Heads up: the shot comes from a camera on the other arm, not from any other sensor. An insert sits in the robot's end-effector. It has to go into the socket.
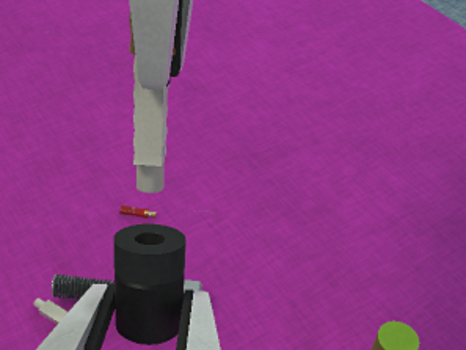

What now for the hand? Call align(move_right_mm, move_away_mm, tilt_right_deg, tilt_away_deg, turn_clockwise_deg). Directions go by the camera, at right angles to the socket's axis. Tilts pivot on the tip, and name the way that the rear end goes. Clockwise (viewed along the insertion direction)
align(0.1, -0.3, 0, 0, 0)

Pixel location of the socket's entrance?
(149, 238)

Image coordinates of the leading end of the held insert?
(149, 188)

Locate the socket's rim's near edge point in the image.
(149, 244)

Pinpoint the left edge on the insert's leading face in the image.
(136, 187)

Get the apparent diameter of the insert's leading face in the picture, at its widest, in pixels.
27 px

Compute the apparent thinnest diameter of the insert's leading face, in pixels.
10 px

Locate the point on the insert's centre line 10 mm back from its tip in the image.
(150, 141)

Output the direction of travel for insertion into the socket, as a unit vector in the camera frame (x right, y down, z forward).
[-0.05, 0.86, 0.51]

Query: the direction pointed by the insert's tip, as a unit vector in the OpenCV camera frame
[-0.05, 0.86, 0.51]

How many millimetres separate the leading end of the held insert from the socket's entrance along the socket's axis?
12 mm

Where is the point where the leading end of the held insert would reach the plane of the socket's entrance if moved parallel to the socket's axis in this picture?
(149, 237)

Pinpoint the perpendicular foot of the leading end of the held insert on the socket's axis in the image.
(150, 188)
